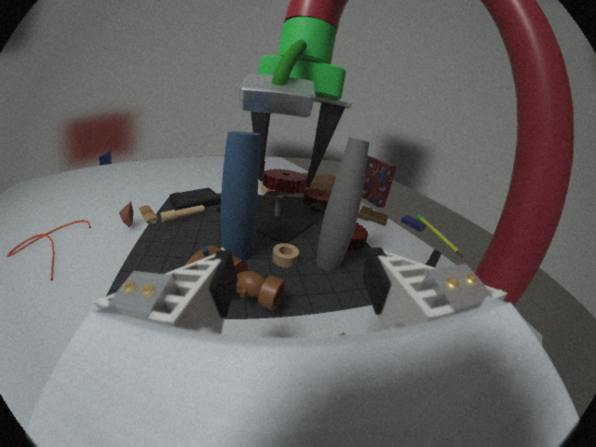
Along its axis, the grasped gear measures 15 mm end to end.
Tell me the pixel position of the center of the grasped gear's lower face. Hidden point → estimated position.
(284, 185)

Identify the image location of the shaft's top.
(279, 196)

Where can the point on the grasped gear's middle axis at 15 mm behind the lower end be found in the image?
(285, 174)

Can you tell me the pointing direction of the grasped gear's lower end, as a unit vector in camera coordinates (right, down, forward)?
[-0.15, 0.88, 0.45]

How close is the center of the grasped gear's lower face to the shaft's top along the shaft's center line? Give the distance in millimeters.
15.0 mm

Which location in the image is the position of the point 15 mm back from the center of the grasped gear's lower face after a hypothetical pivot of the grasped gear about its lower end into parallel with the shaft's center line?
(285, 174)

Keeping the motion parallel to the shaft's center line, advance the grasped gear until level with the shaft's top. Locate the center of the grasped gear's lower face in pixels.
(282, 196)

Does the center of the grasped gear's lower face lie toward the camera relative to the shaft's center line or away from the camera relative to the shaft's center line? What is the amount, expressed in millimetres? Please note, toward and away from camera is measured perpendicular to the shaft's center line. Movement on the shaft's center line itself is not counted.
Hard to tell from this view: probably between 10.0 mm toward and 6.0 mm away. A closer look or another angle would help.
